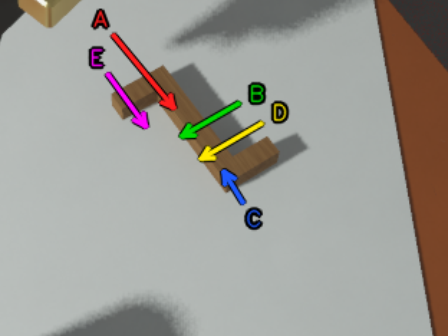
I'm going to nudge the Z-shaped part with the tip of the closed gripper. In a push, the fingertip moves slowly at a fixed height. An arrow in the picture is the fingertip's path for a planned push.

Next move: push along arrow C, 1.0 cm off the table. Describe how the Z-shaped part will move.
It slides along with almost no turn.
